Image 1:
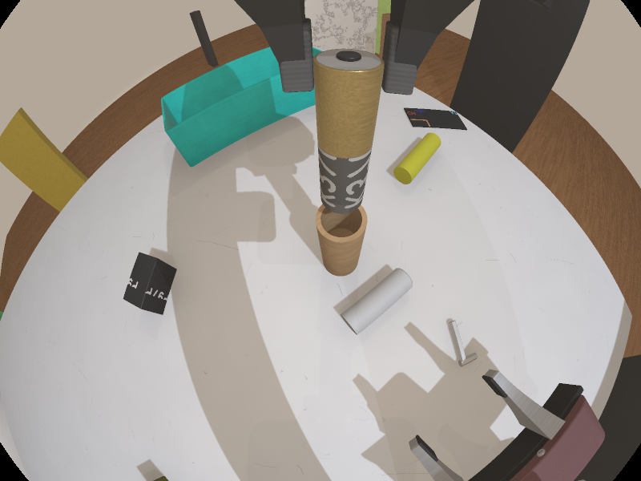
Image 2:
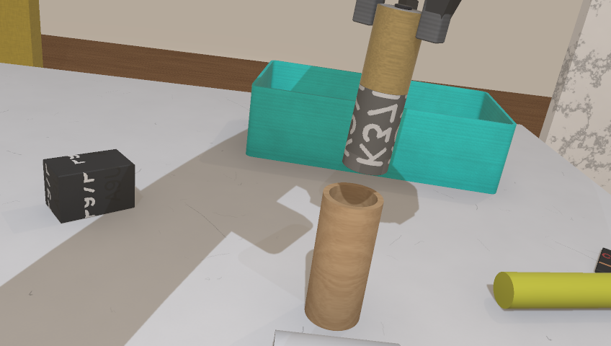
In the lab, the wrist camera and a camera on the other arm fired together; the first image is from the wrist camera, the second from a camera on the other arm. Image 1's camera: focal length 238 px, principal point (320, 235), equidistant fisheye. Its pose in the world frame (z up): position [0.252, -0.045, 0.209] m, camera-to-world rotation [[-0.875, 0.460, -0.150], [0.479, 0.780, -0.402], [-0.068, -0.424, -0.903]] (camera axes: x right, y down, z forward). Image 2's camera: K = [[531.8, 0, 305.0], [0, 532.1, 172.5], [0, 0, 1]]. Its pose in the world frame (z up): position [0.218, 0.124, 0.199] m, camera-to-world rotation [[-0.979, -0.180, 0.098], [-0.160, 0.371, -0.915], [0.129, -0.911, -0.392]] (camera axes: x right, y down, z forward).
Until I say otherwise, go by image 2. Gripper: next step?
Swing the held part's back end 3° left, pivoting on its tip. Shift the held part 3 mm left and 4 mm to the near side. Then slide it straight in.
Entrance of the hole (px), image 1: (341, 218)
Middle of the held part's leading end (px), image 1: (341, 196)
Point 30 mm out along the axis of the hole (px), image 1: (341, 184)
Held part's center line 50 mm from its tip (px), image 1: (346, 111)
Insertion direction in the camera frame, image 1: [0.07, 0.42, 0.90]
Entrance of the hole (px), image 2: (353, 195)
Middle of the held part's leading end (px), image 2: (364, 166)
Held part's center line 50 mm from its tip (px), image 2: (391, 57)
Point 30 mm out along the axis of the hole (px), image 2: (364, 134)
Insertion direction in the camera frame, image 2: [-0.13, 0.91, 0.39]
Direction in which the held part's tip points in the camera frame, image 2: [-0.18, 0.91, 0.38]
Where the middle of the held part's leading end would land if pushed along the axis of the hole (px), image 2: (359, 192)
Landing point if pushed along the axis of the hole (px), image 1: (341, 210)

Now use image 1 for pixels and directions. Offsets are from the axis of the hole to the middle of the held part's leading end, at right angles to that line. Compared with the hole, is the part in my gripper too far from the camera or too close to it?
It's too far from the camera.

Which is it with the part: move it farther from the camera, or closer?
Move it closer to the camera, 5 mm.

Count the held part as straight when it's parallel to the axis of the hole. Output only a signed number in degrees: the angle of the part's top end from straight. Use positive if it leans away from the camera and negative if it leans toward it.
2

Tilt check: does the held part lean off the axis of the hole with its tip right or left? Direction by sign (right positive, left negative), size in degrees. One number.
-2
